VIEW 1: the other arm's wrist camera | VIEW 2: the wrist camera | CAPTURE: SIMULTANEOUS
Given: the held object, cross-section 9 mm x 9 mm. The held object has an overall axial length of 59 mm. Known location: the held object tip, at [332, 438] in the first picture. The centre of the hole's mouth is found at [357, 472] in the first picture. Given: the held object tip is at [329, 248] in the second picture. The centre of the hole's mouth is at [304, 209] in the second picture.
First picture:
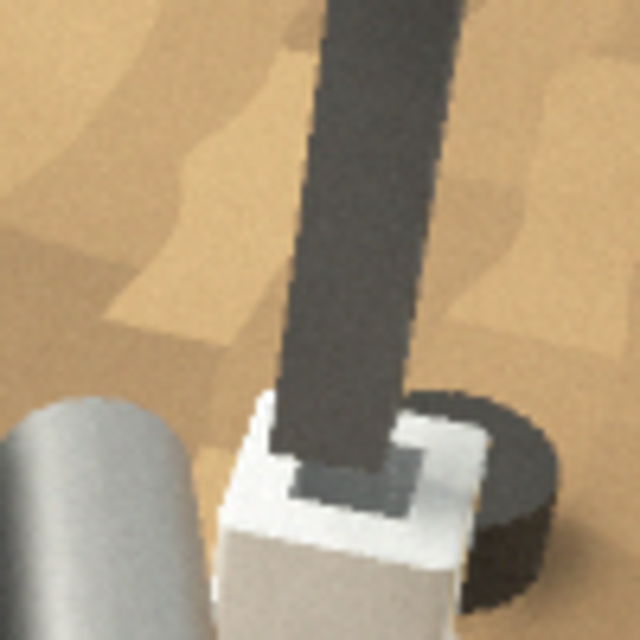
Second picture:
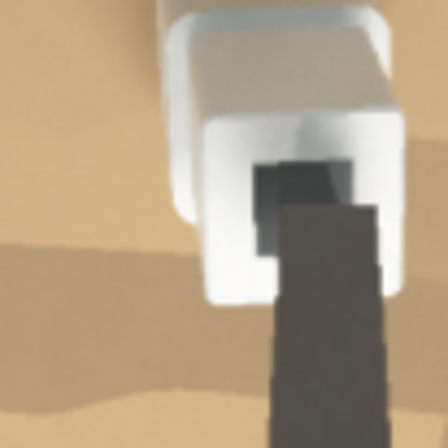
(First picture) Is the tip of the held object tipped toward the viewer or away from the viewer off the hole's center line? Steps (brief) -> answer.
If it were straight, the held object would be seen about 52° from end-on
It's seen about 59° from end-on
Its back end leans 59 - 52 = 7° away from the viewer, so its tip points toward the viewer
Final answer: toward
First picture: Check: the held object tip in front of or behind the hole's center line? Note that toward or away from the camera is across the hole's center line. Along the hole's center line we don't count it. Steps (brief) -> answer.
The first picture: tip at [332, 438], hole at [357, 472]
The second picture: tip at [329, 248], hole at [304, 209]
Let g be the gap along the axis, d the offset away from the first picture's camera, and s the offset to the right in the first picture
s ≈ -2.3 mm
In the first picture it looks 2.4 mm out along the axis: 0.78 g + 0.62 d = 2.4
In the second picture it looks 1.3 mm across the axis (right is positive): -0.99 d + 0.15 s = 1.3
Solving: g = 4.4 mm, d = -1.7 mm
Final answer: in front
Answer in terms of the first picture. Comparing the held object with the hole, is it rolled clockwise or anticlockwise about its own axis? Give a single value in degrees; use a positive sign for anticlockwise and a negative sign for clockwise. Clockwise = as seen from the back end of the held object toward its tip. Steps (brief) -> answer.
Across its tip, its midline runs from [277, 427] to [389, 449]
Matched to the hole, that would run from [277, 427] to [389, 449]
So it's rolled about 0°
Final answer: 0
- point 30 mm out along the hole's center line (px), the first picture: [404, 157]
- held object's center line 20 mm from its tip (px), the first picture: [365, 213]
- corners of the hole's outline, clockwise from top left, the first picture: [309, 426], [426, 448], [406, 521], [286, 497]
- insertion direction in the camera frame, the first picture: [0.00, 0.77, 0.64]
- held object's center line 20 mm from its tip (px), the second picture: [329, 346]
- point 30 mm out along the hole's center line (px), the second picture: [342, 352]
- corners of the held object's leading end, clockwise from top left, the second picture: [279, 203], [378, 202], [376, 292], [281, 292]
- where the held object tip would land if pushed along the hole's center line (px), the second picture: [323, 229]
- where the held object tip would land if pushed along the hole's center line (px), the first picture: [326, 481]
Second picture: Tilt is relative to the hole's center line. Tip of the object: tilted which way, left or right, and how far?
6° to the right
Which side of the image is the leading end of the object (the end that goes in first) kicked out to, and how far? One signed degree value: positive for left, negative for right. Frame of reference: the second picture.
-6°
